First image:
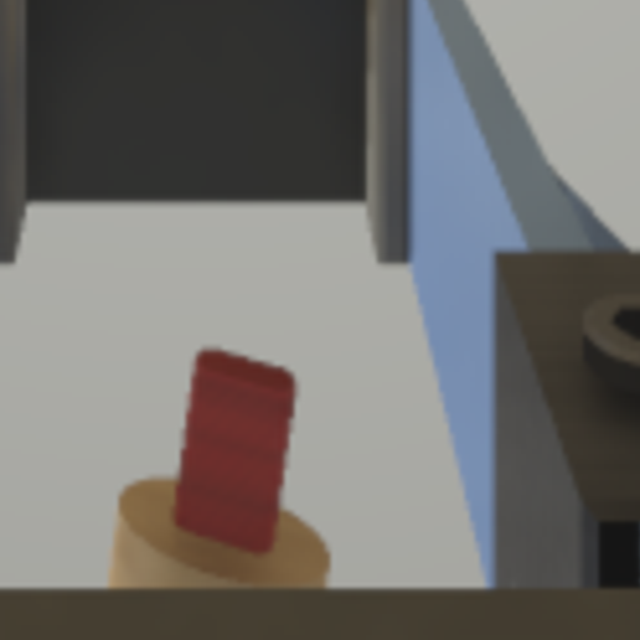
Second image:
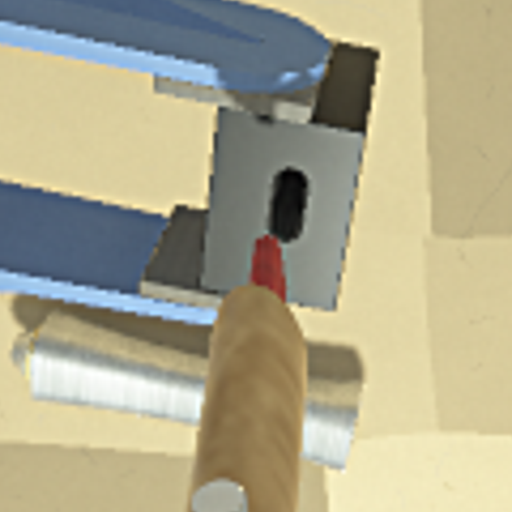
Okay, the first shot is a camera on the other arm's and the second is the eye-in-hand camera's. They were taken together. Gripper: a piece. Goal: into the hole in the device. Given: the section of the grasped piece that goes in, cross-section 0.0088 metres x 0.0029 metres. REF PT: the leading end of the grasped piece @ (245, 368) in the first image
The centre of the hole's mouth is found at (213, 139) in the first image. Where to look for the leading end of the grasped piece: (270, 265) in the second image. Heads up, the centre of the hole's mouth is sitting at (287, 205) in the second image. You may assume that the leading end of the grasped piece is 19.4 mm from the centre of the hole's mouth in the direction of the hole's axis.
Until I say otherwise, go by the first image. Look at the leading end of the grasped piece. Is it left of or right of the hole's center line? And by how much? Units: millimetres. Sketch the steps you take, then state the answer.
Leading end at (245, 368), hole at (213, 139)
Gap along the axis ≈ 19.4 mm
Pushed straight in, it lands at (246, 139)
Its miss has a component of 33.2 px right
Scale that way ≈ 12.14 px/mm
Offset = 33.2 / 12.14 = 2.7 mm
Answer: 2.7 mm right
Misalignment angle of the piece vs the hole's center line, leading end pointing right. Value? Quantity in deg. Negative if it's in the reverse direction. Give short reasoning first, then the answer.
Leading end at (245, 368)
10 mm back along its center line: (230, 478)
If it were straight, that would be at (245, 486)
The difference has a component of 15.4 px left
At about 12.01 px/mm, that's 15.4 / 12.01 = 1.3 mm
Its back end leans asin(1.3 / 10) = 7° that way, so its leading end points right
Answer: 7
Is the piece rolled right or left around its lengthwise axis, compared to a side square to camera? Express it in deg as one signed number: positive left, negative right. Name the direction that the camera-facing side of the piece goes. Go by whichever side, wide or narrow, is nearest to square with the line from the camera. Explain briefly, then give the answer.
Across its leading end, its midline runs from (198, 354) to (294, 383)
Square to the camera, that would run from (197, 358) to (295, 379)
So it's rolled about 6° left
Answer: 6
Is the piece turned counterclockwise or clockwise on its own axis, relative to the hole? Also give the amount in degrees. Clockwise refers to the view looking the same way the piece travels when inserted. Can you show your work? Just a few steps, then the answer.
Across its leading end, its midline runs from (198, 354) to (294, 383)
Matched to the hole, that would run from (196, 362) to (295, 374)
So it's rolled about 14° counterclockwise
Answer: 14 degrees counterclockwise
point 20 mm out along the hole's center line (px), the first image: (212, 376)
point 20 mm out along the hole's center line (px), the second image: (267, 289)
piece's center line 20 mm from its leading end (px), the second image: (257, 389)
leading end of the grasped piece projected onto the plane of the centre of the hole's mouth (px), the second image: (290, 185)
